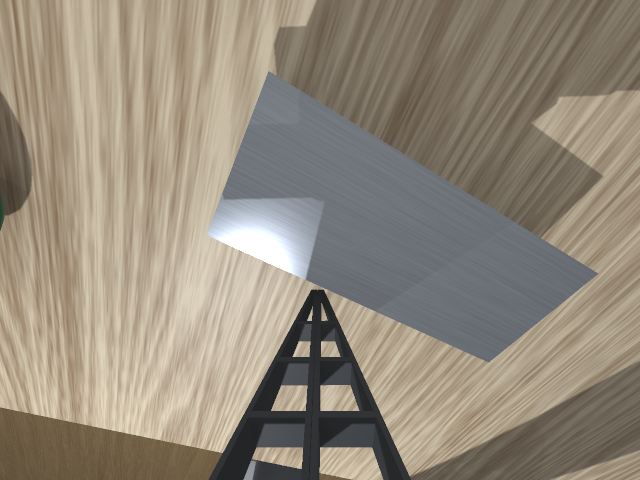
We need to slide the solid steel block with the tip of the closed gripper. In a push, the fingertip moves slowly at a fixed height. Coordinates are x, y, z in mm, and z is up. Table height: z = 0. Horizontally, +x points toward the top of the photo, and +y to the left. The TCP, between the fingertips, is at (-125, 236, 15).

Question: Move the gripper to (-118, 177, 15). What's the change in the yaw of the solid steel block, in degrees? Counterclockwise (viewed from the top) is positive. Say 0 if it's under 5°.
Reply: 15
